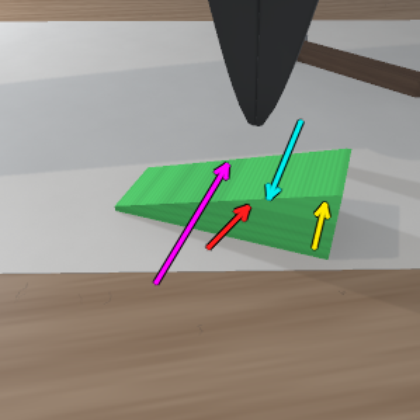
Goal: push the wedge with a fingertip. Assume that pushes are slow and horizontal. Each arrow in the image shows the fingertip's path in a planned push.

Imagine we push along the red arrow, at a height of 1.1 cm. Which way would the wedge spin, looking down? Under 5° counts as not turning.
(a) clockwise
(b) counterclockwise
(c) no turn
c
